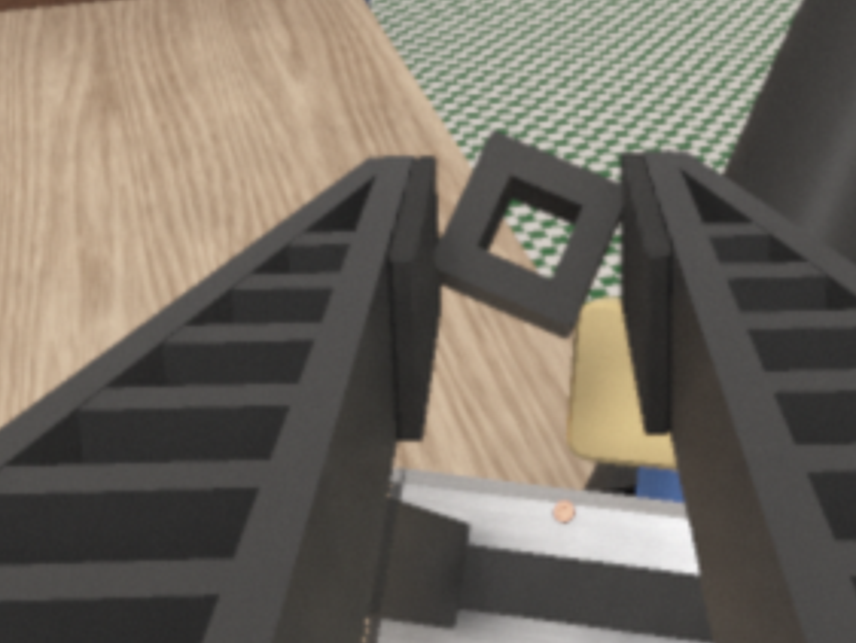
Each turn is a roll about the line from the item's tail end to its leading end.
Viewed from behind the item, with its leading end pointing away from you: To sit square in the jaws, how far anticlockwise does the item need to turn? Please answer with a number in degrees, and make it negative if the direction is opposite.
25

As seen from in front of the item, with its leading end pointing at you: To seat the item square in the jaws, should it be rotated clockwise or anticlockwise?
clockwise

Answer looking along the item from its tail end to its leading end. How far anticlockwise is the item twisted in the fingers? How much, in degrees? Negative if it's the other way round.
-25
